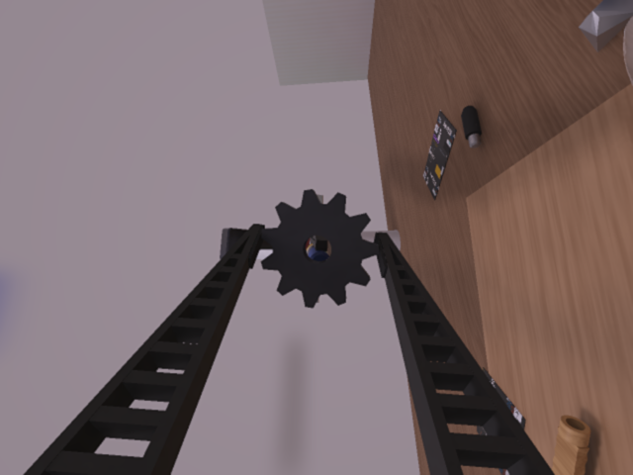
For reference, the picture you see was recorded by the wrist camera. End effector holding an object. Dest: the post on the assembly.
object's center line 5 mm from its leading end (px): (317, 248)
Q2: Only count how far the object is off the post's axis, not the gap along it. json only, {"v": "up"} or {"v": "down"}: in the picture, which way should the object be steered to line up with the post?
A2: {"v": "down"}
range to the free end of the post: 14.8 cm
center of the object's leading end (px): (319, 247)
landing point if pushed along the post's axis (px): (318, 247)
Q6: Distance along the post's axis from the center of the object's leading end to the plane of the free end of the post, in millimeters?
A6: Unclear when looking along the axis: roughly 0 to 14 mm. A look from the side would help.
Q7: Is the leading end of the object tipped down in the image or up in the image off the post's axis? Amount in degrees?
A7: up, 3°
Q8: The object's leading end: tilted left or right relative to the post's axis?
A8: right
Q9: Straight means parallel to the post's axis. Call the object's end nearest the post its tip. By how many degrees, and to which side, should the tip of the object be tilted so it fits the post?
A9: 10° to the left
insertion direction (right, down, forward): [-0.03, -0.02, 1.00]
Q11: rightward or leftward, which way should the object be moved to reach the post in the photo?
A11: rightward
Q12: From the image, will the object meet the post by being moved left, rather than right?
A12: No
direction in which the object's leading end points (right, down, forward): [0.13, -0.07, 0.99]
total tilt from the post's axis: 10°
